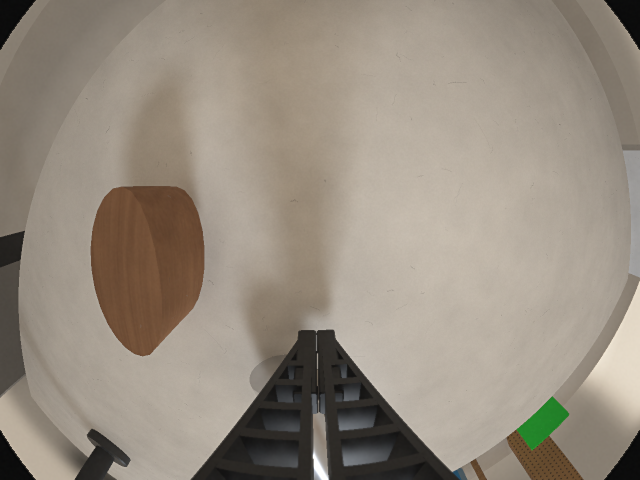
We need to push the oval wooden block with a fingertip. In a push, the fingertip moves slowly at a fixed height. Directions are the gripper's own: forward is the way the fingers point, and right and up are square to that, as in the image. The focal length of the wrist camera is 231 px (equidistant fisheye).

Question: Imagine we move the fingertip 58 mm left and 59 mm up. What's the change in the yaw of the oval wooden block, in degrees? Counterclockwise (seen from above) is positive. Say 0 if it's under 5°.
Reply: 38
